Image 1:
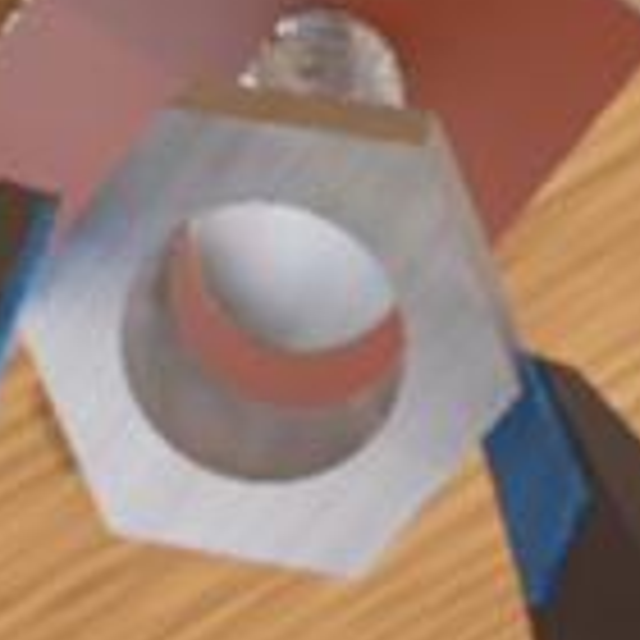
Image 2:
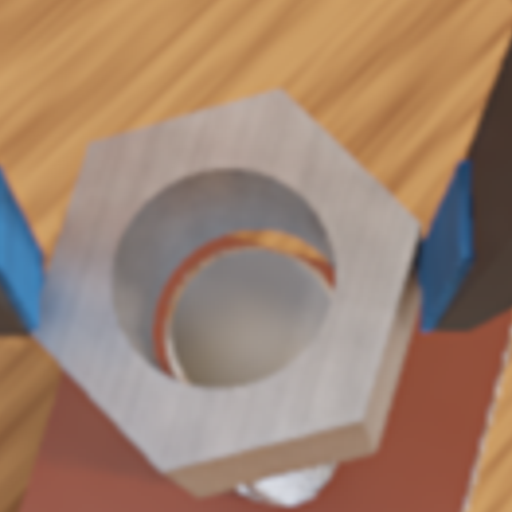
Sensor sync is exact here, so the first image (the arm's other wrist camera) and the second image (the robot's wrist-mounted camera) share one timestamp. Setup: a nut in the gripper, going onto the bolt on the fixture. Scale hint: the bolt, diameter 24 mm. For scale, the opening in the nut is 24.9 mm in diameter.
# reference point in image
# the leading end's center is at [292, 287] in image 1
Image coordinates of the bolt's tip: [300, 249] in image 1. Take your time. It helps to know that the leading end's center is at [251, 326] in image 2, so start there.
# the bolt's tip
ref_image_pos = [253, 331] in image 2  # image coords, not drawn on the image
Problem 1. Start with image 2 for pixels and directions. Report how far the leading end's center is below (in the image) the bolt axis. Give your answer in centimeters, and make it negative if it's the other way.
0.1

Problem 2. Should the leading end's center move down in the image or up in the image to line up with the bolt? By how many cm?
Up, 0.1 cm

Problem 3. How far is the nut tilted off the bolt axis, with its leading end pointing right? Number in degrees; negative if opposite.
6

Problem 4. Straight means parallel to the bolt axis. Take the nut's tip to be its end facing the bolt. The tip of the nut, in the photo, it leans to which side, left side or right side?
right
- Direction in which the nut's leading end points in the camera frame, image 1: [0.14, -0.19, 0.97]
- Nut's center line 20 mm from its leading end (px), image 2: [222, 278]
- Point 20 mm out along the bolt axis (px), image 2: [244, 288]
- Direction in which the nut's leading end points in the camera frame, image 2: [0.13, 0.13, 0.98]
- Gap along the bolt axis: 0.8 cm
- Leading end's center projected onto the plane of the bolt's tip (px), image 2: [254, 342]
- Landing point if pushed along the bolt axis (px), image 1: [296, 262]
